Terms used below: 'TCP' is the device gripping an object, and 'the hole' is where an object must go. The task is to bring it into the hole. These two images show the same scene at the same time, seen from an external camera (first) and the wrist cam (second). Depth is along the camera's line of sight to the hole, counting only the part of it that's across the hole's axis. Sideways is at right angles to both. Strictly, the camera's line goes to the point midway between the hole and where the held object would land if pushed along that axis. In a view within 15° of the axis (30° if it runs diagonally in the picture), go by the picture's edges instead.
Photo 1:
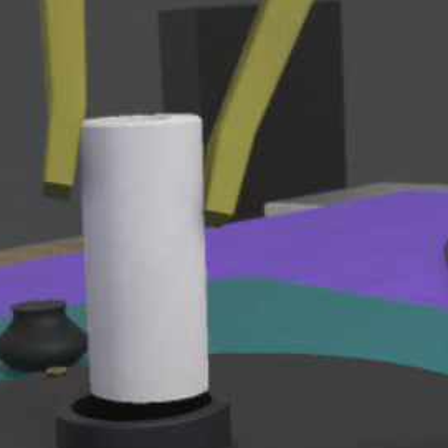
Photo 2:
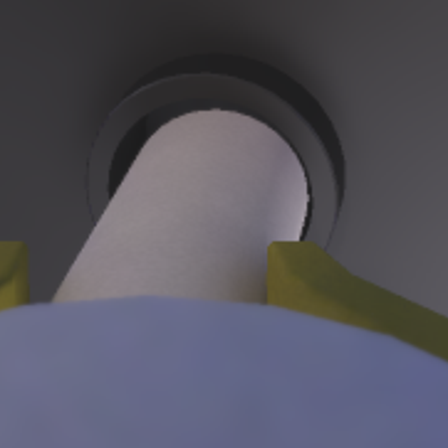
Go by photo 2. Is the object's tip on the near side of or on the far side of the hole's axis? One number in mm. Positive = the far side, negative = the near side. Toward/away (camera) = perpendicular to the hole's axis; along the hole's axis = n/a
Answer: -2.9

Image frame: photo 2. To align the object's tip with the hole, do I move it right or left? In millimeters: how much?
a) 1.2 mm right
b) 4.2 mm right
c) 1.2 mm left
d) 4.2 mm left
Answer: c

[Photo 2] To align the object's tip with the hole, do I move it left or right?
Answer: Left

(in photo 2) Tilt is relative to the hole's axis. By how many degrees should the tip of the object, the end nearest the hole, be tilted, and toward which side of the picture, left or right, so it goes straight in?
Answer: 2° to the right

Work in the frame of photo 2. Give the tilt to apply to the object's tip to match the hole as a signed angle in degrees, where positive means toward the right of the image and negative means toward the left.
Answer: +2°

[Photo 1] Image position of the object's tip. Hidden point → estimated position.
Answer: (149, 387)

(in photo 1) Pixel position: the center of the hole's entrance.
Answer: (141, 402)

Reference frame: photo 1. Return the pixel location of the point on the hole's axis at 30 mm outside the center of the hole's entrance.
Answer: (133, 279)

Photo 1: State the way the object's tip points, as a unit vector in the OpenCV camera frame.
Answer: [0.05, 0.97, 0.23]

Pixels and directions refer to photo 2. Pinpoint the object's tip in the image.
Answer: (218, 193)

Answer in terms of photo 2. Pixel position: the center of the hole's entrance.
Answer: (208, 197)

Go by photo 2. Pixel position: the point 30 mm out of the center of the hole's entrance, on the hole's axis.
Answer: (165, 281)

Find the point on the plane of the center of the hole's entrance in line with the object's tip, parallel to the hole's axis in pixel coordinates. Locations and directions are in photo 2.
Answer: (222, 186)

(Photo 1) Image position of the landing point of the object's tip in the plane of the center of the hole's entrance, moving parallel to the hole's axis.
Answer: (150, 399)

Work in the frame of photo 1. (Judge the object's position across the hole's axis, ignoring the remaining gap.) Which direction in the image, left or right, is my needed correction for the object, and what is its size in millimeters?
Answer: Left, 2.2 mm

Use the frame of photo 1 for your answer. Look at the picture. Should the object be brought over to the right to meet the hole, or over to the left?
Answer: left
